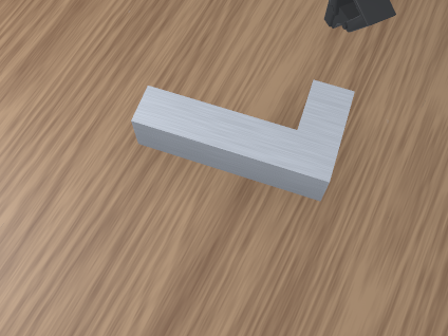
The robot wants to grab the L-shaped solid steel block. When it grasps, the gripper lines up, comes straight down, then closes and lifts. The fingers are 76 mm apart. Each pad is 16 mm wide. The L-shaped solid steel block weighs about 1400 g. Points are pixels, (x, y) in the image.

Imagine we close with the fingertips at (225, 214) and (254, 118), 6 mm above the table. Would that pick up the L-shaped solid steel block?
Yes
